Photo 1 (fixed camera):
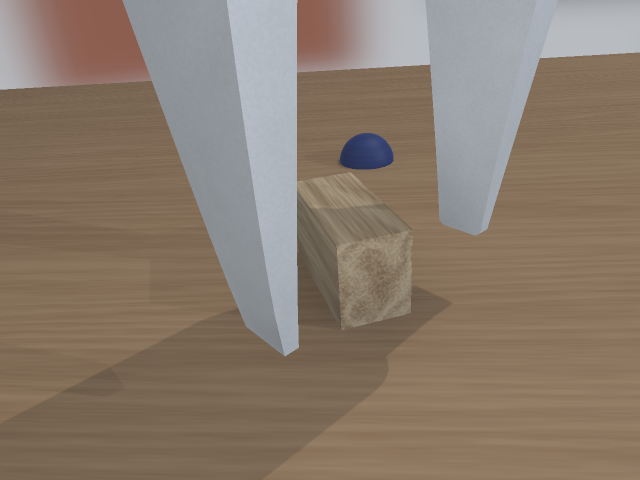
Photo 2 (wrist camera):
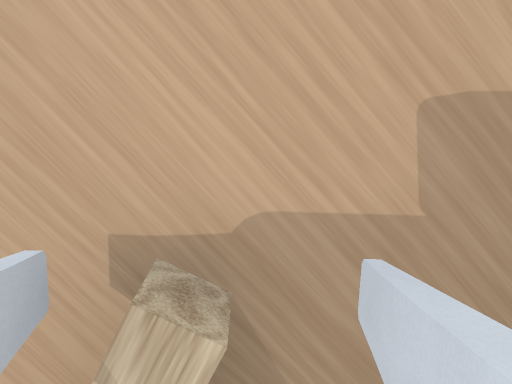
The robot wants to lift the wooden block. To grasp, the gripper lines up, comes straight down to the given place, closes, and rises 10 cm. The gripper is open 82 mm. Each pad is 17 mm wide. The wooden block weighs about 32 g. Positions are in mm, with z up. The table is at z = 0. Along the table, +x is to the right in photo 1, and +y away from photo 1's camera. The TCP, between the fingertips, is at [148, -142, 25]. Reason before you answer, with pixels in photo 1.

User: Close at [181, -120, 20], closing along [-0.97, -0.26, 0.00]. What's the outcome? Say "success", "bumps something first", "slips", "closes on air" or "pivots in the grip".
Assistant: Open fingertips: [362, 272] and [571, 230]
Their height above the table: 20 mm
Way in: a finger hits the wooden block at [363, 240].
Answer: bumps something first
